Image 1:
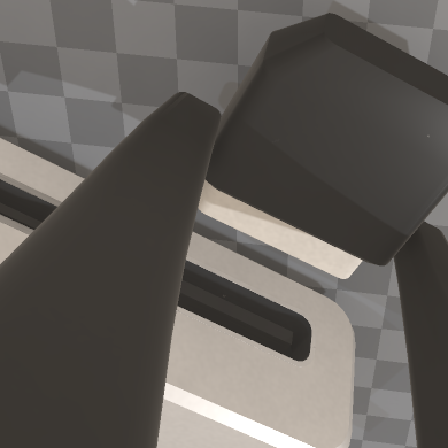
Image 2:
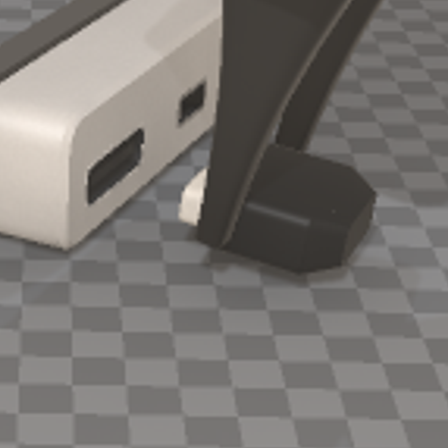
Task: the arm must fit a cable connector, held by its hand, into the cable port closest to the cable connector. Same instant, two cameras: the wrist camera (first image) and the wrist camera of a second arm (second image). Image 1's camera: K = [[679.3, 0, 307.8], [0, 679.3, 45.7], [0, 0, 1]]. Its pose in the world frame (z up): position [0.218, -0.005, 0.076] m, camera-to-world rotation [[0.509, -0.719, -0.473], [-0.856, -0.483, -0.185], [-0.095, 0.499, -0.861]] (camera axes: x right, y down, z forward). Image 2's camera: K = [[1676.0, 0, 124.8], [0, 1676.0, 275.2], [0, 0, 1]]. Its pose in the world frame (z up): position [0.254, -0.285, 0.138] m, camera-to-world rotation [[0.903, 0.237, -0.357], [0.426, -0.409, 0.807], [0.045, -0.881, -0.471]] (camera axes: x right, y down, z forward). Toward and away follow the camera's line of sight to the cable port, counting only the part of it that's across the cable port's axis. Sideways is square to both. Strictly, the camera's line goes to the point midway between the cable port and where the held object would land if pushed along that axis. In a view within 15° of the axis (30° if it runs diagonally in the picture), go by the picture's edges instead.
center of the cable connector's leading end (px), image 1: x=275, y=229
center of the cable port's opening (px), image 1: x=239, y=309
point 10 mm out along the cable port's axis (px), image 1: x=273, y=270
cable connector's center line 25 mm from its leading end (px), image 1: x=374, y=89
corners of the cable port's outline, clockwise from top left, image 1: x=172, y=253, x=313, y=320, x=308, y=366, x=157, y=297
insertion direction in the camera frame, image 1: [-0.51, 0.72, 0.47]
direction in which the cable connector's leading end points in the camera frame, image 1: [-0.49, 0.77, 0.41]
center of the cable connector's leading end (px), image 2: x=203, y=182
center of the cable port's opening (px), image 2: x=115, y=165
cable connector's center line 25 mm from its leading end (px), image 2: x=335, y=222
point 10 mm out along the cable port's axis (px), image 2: x=166, y=177
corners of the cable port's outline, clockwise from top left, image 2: x=87, y=169, x=144, y=123, x=142, y=161, x=85, y=209
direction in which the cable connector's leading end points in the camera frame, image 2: [-0.91, -0.29, 0.29]
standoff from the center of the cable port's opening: 16.0 mm
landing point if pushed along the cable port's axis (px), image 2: x=123, y=163
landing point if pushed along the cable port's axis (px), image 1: x=221, y=295
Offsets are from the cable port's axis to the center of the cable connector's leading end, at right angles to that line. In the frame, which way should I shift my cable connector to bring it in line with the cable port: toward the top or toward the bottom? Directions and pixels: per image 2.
bottom
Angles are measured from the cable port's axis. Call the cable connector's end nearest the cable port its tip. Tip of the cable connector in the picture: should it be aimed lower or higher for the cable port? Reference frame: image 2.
lower
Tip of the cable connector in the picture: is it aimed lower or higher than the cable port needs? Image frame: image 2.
higher
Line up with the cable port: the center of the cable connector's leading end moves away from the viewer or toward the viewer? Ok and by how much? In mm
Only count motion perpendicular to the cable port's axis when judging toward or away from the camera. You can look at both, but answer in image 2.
toward, 3.3 mm
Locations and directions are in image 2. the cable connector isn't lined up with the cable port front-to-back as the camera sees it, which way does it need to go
forward, toward the camera
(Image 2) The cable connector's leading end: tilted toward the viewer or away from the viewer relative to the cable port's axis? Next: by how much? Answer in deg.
toward, 4°
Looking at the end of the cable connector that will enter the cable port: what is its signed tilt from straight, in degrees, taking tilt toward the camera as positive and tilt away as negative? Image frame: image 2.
4°
